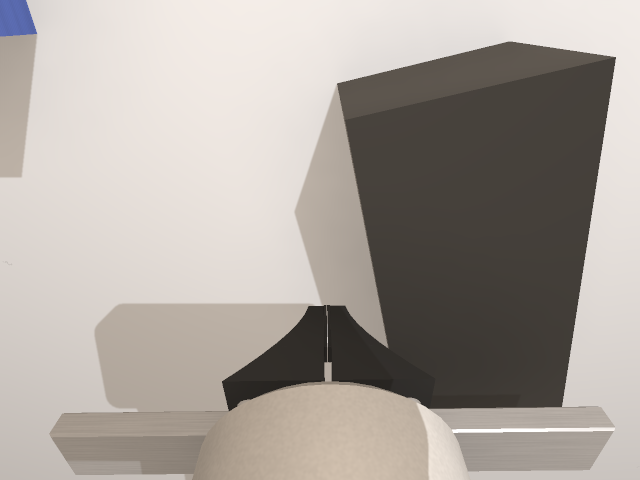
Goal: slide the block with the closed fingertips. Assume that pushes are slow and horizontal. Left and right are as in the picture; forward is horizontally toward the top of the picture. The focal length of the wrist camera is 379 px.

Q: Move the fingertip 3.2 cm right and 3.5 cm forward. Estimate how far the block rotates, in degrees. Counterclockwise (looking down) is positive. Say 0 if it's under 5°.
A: -20
